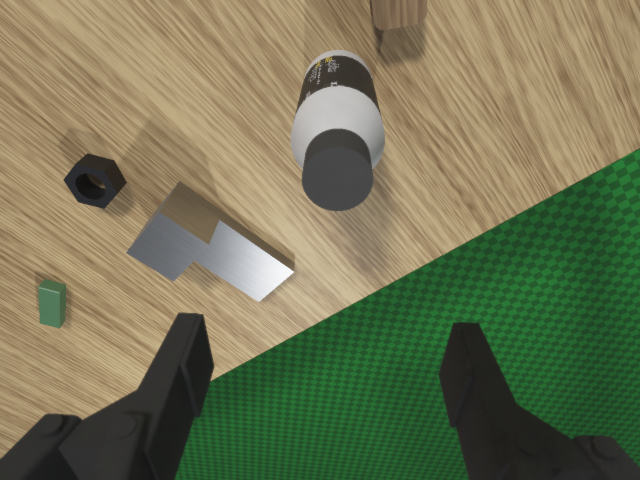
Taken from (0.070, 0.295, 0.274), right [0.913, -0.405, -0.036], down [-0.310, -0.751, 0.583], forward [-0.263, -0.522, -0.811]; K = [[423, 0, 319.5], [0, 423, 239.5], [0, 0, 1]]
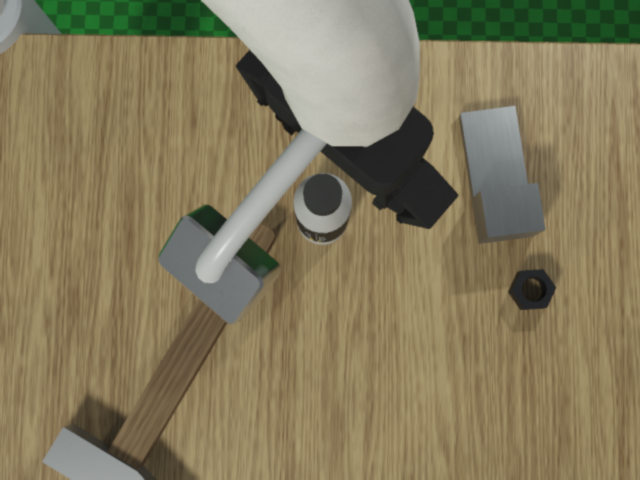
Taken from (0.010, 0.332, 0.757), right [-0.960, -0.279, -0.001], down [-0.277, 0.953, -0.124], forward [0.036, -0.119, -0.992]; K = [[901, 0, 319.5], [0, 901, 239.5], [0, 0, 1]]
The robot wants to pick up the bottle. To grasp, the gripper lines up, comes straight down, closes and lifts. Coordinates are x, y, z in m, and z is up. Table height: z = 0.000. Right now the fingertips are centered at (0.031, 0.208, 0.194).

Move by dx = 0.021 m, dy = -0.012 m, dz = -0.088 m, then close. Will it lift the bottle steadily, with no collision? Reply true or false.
false

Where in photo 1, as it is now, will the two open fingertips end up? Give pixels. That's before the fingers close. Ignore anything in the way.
(310, 197) and (458, 201)

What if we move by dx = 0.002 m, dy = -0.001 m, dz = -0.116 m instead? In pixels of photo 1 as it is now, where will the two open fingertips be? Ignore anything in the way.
(270, 164) and (402, 168)

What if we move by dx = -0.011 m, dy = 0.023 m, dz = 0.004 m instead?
(121, 307) and (381, 316)

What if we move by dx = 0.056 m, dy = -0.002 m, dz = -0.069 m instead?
(379, 169) and (554, 174)

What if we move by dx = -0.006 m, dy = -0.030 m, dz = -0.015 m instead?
(250, 365) and (440, 372)

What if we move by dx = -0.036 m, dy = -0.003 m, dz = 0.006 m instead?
(108, 394) and (330, 403)

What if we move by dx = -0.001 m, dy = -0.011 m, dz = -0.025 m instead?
(242, 305) and (435, 312)

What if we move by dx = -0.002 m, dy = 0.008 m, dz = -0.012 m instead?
(198, 295) and (422, 303)
